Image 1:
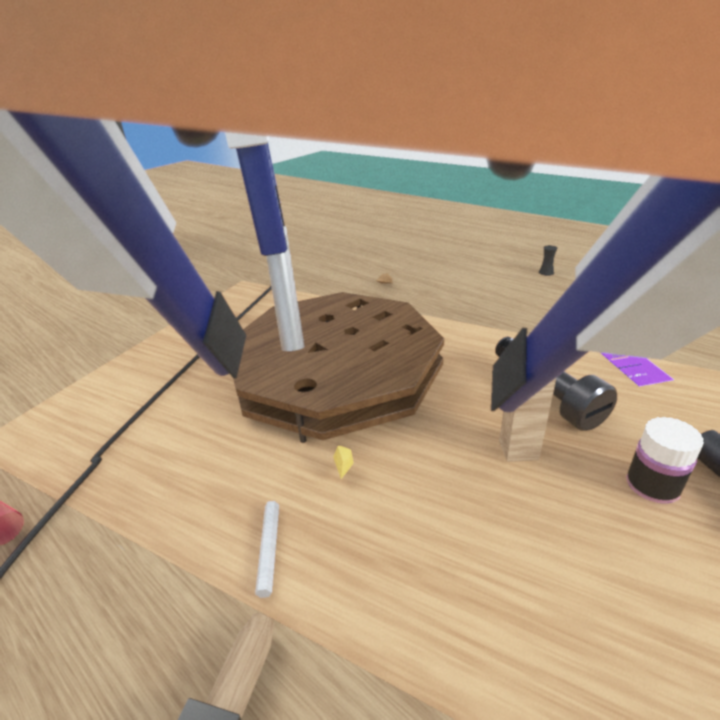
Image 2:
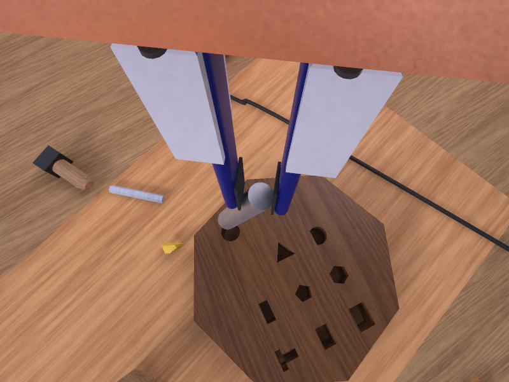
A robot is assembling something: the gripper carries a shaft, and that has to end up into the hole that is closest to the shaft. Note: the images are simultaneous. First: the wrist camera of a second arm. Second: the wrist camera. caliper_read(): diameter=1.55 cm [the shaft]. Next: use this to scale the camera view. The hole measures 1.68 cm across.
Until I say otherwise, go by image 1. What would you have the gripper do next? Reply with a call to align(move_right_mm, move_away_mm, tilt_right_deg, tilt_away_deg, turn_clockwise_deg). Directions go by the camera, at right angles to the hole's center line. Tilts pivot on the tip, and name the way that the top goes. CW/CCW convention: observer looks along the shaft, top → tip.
align(4.5, -0.2, 0, -19, 0)
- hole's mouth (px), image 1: (305,385)
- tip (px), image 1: (293,348)
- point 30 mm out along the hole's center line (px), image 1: (300,350)
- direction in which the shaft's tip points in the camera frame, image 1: [0.12, 0.96, 0.25]
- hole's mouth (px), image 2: (230,231)
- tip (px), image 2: (227,219)
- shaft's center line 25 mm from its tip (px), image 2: (235,214)
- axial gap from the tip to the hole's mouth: 32.7 mm
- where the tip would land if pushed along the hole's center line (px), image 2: (231,226)
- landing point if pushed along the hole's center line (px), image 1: (299,386)
